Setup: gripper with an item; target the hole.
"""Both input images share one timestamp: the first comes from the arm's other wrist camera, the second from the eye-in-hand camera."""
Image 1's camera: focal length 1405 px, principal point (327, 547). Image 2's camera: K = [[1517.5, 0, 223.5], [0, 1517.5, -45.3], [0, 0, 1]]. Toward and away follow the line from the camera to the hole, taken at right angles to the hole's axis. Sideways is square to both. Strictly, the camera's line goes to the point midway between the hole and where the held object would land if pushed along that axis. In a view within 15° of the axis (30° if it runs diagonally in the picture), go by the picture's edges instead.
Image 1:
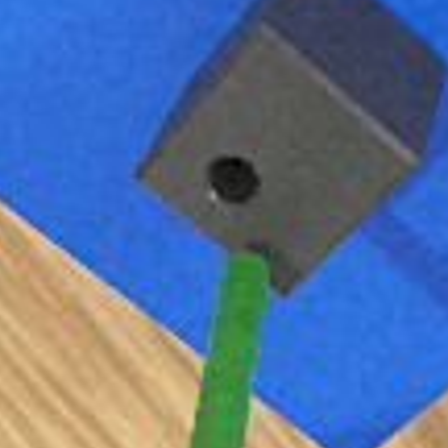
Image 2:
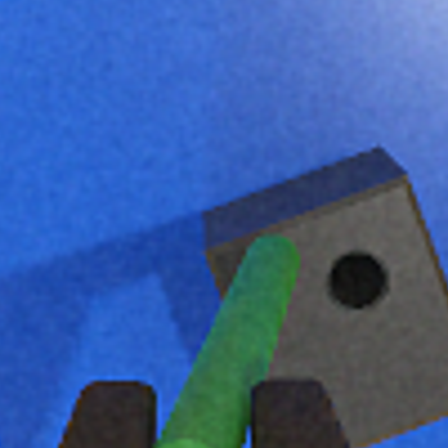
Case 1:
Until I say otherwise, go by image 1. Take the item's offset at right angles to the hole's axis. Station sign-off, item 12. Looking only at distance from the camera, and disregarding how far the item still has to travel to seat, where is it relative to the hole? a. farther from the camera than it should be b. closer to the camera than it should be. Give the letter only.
a
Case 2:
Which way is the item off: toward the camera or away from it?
Away from the camera, 7.6 mm.
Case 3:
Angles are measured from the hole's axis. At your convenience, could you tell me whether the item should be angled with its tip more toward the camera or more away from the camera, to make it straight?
Away
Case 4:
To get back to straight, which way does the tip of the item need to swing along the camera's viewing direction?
Away from the camera
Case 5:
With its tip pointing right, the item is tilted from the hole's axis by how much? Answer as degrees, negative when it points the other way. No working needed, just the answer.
-8
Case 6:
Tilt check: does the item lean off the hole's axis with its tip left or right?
left
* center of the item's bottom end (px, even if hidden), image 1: (247, 267)
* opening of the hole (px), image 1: (232, 182)
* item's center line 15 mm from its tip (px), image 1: (232, 351)
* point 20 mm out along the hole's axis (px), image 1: (189, 274)
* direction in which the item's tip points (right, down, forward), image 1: [0.07, -0.75, 0.66]
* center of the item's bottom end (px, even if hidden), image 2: (273, 259)
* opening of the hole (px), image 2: (357, 281)
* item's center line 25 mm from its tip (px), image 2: (246, 327)
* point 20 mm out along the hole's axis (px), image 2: (380, 326)
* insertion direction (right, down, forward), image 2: [-0.02, 0.01, 1.00]
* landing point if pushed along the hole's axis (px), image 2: (272, 254)
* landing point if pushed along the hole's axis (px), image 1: (252, 254)
